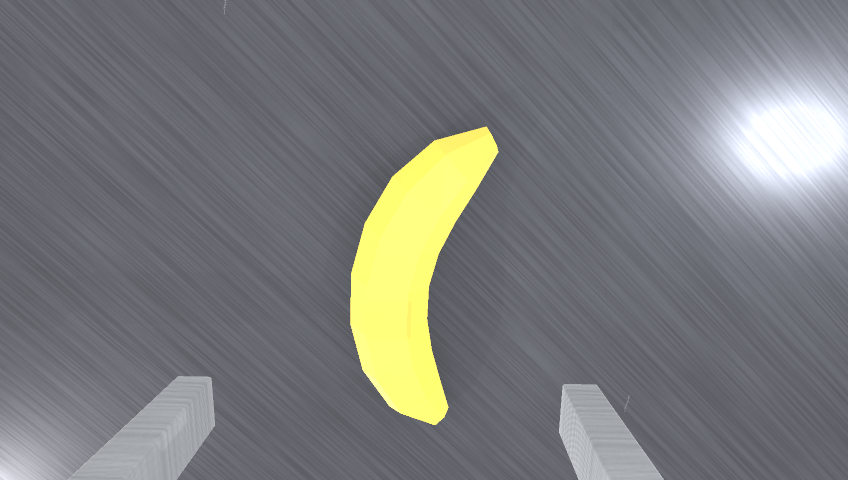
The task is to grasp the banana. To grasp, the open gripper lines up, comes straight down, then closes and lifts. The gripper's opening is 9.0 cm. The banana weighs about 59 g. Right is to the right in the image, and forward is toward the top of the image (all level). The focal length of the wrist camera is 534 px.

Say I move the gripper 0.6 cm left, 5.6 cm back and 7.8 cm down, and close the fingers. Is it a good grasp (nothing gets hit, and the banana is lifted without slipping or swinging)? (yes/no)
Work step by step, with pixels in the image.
Open fingertips: (282, 426) and (494, 430)
Their height above the table: 1.1 cm
Way in: clear.
The fingers overlap it by 0.3 cm from their tips.
They meet a corner or a slope.
That's too steep for friction to hold.
Answer: no
